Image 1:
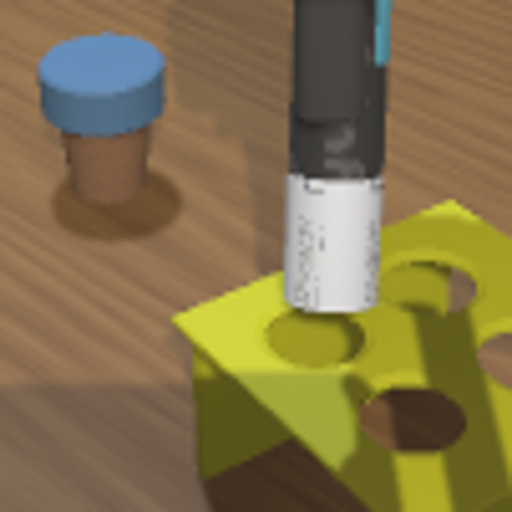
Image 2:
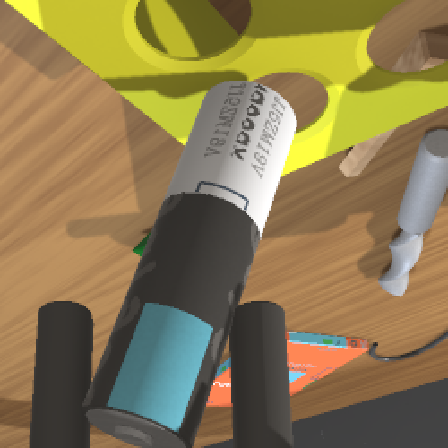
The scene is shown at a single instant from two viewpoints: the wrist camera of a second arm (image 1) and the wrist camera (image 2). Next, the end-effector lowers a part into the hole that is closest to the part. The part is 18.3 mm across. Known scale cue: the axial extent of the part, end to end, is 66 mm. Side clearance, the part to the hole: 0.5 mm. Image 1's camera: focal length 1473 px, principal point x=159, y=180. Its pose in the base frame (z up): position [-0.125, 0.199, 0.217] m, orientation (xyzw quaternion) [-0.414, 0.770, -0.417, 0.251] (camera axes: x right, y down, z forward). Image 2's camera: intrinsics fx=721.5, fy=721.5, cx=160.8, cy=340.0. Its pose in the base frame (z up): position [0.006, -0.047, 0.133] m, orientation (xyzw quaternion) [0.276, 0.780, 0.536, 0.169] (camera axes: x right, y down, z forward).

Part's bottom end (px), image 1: x=330, y=300
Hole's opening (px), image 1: x=315, y=332
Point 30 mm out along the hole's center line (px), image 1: x=317, y=200
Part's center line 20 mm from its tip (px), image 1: x=334, y=199
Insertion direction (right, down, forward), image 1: [0.04, 0.85, 0.53]
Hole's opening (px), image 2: x=278, y=111
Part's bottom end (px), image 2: x=249, y=115
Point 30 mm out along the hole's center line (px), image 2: x=293, y=247
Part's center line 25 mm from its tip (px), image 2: x=210, y=223
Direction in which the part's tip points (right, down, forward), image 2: [0.32, -0.87, 0.37]
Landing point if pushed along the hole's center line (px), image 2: x=247, y=102
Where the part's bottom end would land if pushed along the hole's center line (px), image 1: x=329, y=313
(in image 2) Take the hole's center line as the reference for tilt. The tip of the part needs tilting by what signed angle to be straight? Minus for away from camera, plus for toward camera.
+6°
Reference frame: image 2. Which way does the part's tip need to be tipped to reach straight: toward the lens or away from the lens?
Toward the lens, by 6°.
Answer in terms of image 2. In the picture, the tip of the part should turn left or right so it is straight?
left
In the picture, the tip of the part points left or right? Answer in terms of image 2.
right
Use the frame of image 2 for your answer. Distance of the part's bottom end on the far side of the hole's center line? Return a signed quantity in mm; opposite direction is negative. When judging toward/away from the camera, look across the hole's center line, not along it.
-3.9
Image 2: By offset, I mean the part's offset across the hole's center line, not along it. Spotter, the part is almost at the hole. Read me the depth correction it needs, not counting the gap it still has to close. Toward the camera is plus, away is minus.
-3.9 mm
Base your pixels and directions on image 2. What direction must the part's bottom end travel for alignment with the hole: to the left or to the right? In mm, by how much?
5.6 mm right
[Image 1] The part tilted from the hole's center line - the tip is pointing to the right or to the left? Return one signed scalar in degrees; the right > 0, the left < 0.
-1
